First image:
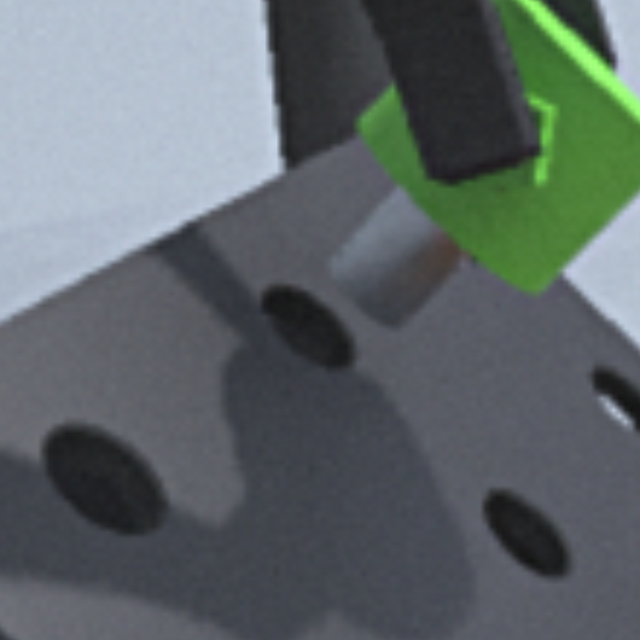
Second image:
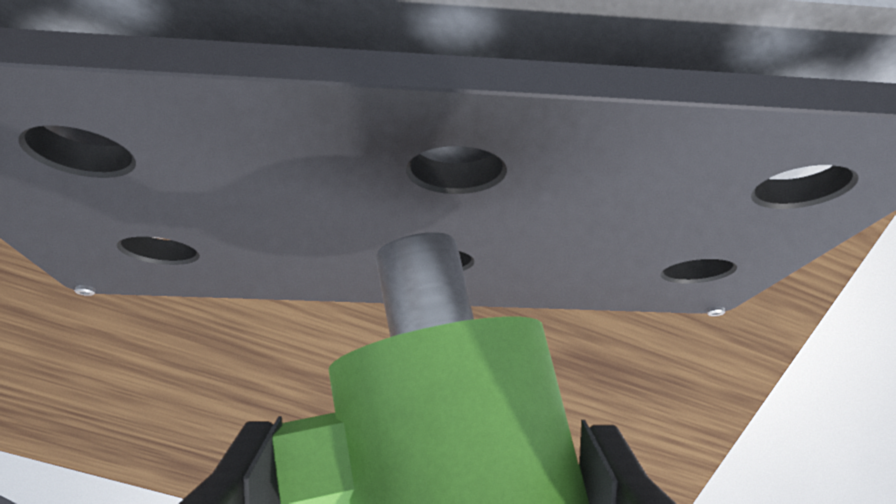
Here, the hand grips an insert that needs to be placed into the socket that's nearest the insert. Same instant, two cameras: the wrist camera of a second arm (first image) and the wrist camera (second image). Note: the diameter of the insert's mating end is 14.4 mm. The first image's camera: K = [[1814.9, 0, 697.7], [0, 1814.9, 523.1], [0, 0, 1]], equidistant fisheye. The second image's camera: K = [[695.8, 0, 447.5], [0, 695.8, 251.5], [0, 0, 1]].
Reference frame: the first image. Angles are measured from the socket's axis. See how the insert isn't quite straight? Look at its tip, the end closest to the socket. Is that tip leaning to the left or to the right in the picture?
Left

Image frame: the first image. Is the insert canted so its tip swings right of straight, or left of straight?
Left

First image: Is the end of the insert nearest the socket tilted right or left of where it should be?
left

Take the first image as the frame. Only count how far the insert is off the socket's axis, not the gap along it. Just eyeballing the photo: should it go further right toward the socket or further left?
It should go further left.

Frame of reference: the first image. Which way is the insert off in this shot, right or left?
It's off to the right.

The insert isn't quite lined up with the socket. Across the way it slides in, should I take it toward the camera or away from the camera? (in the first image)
away

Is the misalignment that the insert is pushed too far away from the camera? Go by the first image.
No

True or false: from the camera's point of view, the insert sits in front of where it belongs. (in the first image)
True

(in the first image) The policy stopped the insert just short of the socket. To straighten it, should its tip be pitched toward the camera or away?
Its tip should be pitched away from the camera.

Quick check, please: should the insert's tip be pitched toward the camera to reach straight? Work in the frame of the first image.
No
